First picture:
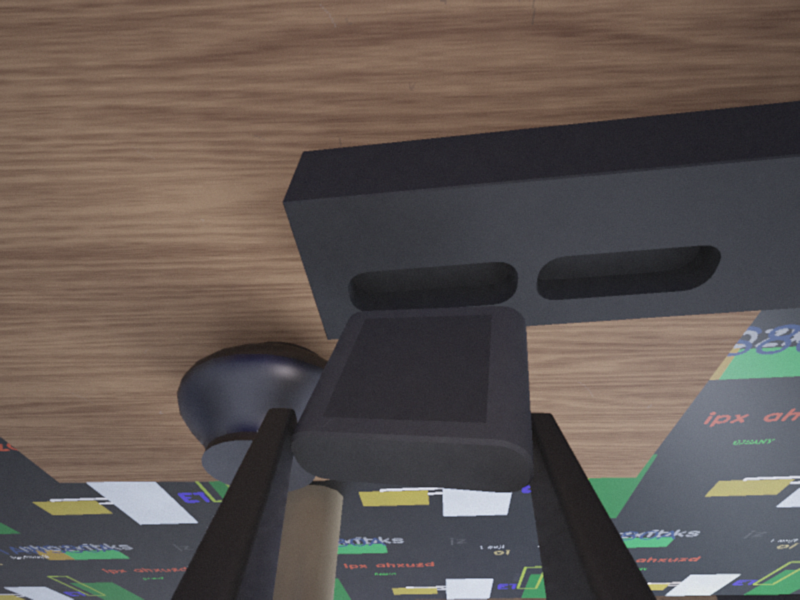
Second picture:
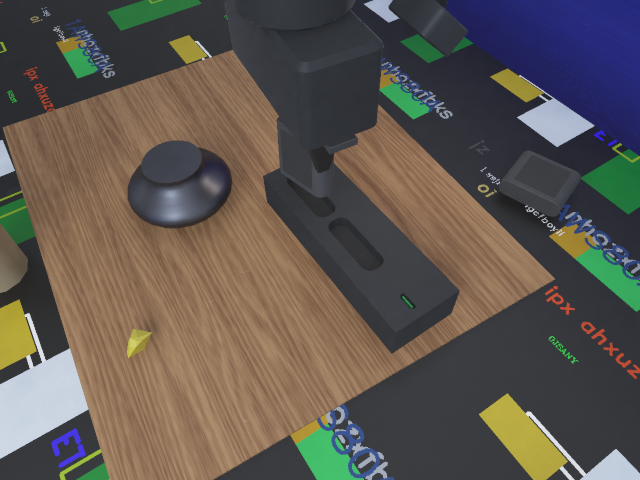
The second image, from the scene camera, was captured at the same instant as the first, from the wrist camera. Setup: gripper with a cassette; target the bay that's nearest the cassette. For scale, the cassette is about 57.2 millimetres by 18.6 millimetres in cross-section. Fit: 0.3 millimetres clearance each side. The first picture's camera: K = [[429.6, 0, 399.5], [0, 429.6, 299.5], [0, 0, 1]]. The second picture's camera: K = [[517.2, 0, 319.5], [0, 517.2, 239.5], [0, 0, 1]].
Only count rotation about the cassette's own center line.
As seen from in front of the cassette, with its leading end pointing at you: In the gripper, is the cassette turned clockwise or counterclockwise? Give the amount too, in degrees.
13 degrees clockwise

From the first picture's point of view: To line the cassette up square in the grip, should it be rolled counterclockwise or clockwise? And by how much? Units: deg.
13 degrees clockwise

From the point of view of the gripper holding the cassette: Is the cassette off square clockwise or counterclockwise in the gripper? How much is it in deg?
13 degrees counterclockwise
